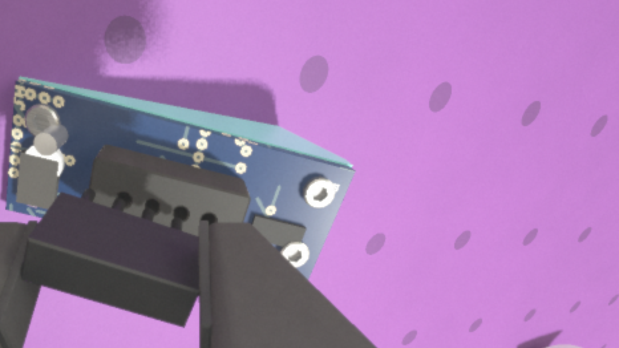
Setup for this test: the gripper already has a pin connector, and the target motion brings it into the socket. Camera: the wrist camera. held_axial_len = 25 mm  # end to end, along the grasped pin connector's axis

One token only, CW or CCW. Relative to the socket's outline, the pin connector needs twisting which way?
CCW
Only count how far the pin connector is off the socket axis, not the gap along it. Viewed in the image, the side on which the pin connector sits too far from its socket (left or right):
Left
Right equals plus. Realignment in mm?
5.5 mm
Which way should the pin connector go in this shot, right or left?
It should go right.
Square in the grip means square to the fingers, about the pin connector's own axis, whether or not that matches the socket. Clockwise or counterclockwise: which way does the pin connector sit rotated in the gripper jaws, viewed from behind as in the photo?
Clockwise
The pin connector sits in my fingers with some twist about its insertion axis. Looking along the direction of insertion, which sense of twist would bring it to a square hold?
Counterclockwise
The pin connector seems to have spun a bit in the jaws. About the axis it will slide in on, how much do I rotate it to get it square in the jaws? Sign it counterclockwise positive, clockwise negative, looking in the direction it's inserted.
19°
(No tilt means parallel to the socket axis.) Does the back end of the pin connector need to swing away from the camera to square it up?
No
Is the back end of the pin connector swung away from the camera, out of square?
Yes
